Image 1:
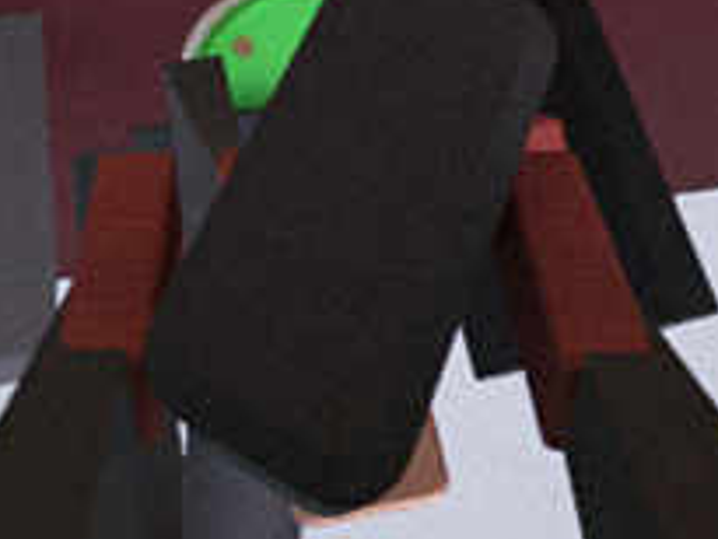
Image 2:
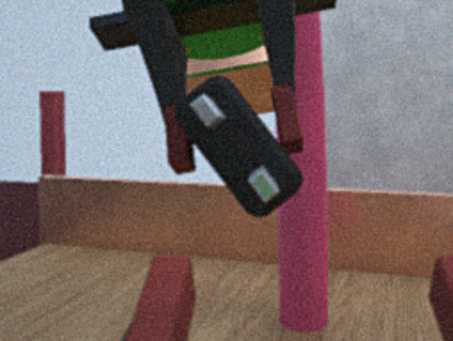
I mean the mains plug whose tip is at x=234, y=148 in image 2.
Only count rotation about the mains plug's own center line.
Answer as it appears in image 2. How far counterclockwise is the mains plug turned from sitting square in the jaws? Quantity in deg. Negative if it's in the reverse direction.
+27
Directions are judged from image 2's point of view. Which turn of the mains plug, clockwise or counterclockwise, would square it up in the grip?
Clockwise
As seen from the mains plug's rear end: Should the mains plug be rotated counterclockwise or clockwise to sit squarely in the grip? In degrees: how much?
Counterclockwise, 27°
